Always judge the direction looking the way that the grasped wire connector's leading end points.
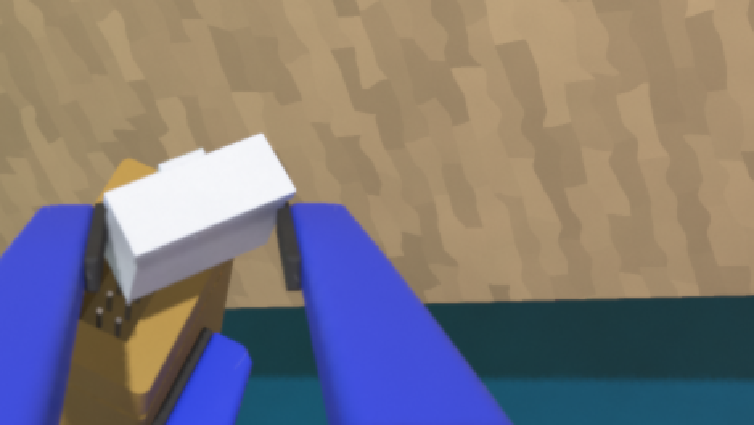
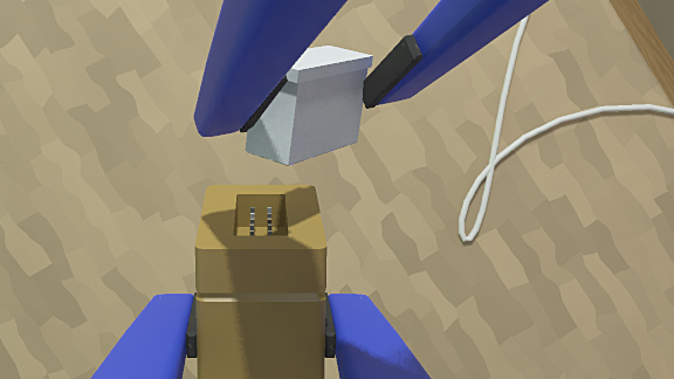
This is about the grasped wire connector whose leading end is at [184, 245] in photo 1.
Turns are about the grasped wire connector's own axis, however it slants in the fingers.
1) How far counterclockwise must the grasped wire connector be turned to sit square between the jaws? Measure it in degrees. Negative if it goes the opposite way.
-26.7
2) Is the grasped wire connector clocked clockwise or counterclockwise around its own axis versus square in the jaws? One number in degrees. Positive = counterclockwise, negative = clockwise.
+26.7
